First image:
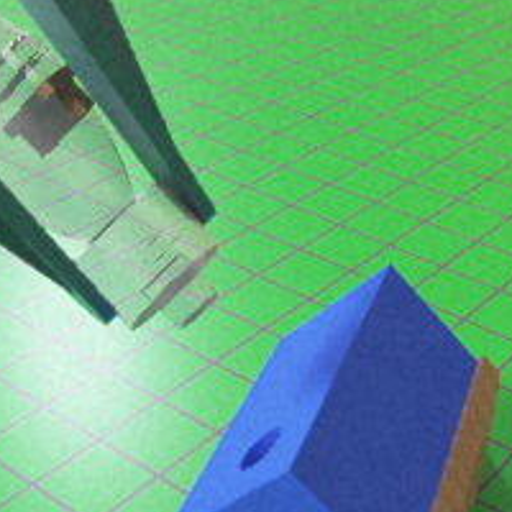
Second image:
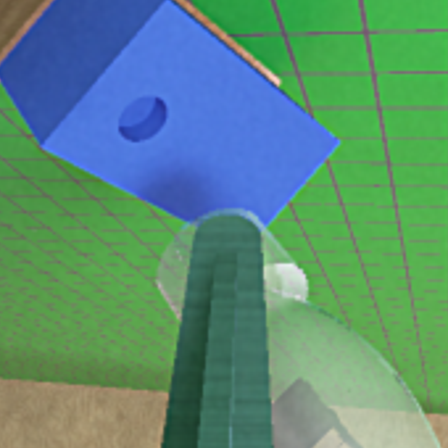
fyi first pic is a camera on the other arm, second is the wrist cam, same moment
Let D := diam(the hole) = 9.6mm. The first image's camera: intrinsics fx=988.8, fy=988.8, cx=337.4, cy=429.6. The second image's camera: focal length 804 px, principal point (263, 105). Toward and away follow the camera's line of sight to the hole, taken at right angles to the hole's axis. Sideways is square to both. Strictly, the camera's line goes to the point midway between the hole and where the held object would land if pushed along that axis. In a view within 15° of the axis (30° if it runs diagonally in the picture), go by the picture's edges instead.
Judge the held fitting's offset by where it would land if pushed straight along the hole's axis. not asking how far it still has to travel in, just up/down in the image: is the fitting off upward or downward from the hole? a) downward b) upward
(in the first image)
b
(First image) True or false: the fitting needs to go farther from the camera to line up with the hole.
True
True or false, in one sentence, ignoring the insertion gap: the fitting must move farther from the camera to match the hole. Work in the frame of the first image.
True, it must move farther from the camera.
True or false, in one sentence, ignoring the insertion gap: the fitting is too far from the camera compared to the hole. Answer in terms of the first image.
False, it is not too far from the camera.
